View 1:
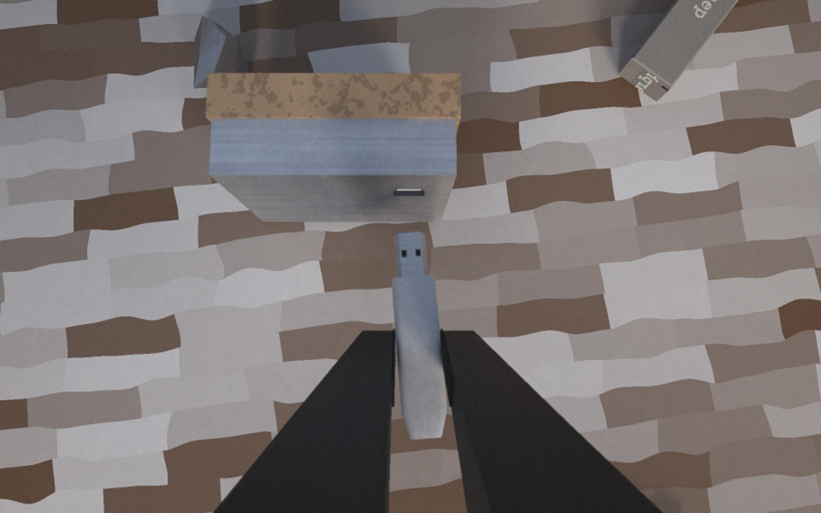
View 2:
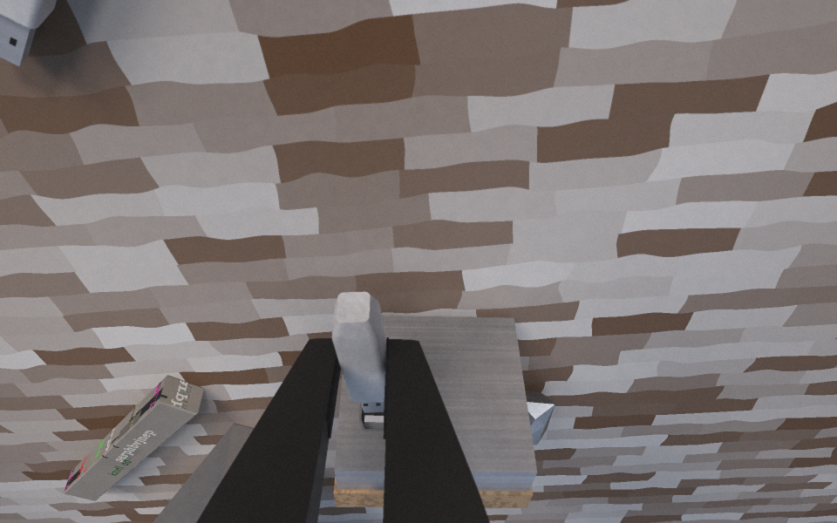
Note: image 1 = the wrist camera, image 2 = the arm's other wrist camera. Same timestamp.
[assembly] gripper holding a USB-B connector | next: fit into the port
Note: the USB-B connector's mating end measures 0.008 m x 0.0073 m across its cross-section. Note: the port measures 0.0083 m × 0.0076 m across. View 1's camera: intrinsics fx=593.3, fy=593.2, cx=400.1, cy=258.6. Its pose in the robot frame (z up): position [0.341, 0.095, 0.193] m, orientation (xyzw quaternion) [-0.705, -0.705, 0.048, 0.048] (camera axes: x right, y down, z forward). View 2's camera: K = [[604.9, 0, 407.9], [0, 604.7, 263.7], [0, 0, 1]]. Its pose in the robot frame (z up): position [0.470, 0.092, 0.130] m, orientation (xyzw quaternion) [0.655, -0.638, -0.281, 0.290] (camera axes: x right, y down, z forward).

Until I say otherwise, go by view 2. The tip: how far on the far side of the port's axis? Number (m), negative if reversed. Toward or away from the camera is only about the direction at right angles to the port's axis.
-0.0009
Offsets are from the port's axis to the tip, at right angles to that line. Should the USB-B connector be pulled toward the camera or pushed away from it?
pushed
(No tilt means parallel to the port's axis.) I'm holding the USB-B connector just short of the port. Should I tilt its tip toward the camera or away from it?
Toward the camera.
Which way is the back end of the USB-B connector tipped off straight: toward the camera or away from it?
The back end is tipped toward the camera.
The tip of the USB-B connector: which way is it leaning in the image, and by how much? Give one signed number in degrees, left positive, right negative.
-5°
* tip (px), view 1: (409, 235)
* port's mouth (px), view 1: (409, 192)
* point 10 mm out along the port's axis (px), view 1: (409, 229)
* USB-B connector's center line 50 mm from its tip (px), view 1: (425, 435)
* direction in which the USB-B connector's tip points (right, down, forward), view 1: [-0.08, -0.97, 0.23]
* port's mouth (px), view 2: (375, 417)
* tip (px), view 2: (374, 400)
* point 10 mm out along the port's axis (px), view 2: (374, 401)
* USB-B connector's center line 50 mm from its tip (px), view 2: (353, 308)
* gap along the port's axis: 0.0116 m
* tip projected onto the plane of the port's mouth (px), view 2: (374, 420)
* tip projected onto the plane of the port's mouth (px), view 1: (409, 191)
